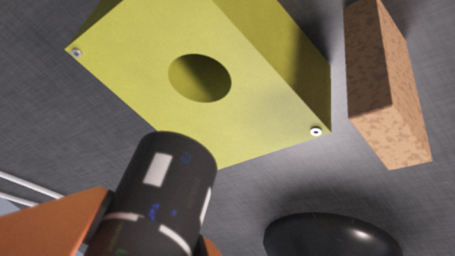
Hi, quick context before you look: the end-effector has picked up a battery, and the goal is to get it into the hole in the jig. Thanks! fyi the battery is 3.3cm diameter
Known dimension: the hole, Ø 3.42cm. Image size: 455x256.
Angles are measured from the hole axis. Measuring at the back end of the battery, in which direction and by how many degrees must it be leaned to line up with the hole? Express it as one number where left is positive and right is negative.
-3°
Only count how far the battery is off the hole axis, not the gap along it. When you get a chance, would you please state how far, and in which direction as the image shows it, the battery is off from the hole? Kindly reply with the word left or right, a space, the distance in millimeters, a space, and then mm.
right 1.8 mm
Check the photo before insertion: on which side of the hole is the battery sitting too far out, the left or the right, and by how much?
The right, 1.8 mm
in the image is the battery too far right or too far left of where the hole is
too far right
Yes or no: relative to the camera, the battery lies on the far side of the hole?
No
